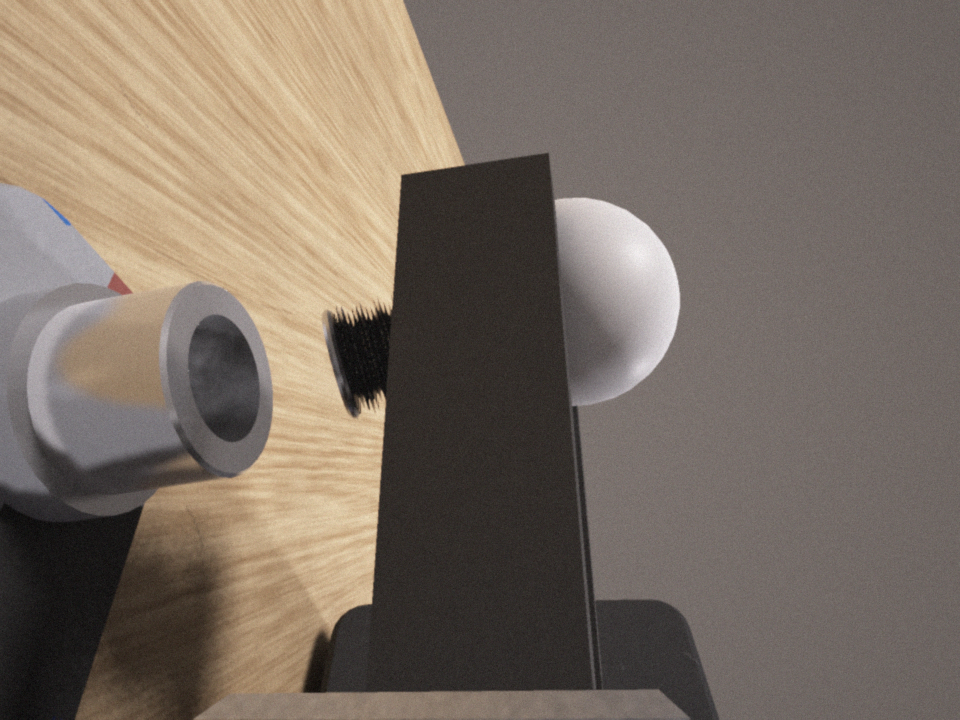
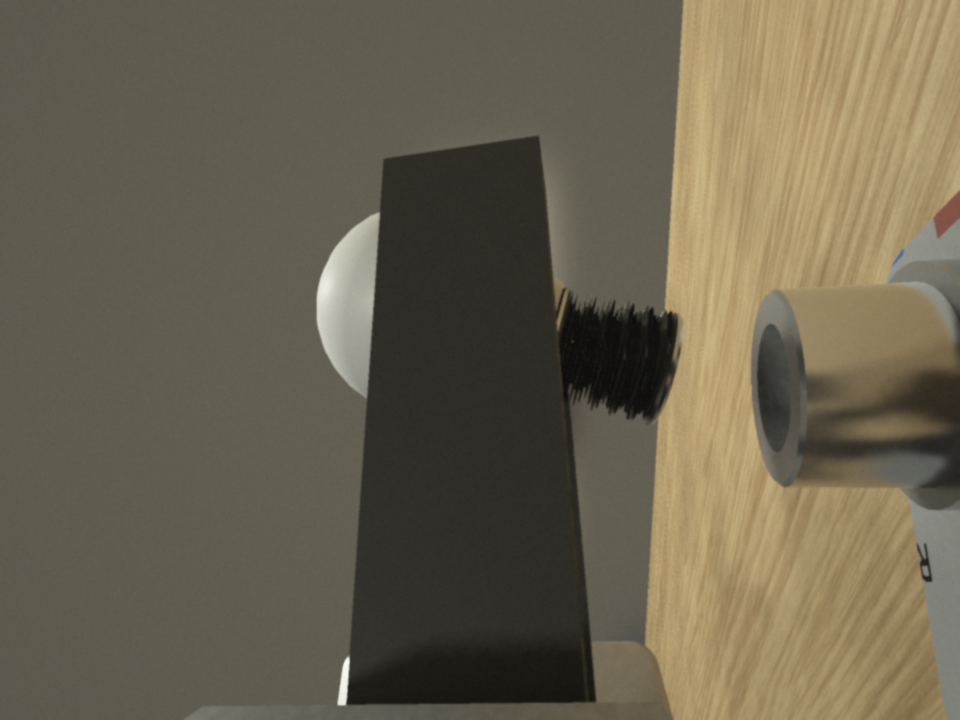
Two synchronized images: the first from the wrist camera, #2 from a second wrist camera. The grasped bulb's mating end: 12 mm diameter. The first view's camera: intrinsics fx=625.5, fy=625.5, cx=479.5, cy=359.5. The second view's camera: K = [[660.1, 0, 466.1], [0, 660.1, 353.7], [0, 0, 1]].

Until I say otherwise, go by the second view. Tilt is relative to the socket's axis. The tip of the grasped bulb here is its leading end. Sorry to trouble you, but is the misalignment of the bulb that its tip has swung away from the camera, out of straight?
Yes
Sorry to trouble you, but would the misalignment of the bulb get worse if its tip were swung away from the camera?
Yes
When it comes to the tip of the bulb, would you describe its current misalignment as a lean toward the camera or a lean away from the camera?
Away
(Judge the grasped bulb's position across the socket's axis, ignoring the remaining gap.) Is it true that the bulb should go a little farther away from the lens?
Yes
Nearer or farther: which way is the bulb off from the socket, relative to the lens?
Nearer
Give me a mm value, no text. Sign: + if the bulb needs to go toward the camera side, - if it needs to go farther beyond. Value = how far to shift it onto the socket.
-2
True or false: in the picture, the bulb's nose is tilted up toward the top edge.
False
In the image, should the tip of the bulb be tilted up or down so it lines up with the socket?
up
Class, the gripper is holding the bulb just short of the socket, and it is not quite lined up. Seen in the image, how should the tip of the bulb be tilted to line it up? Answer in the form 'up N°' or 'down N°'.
up 15.9°
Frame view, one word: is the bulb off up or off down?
up
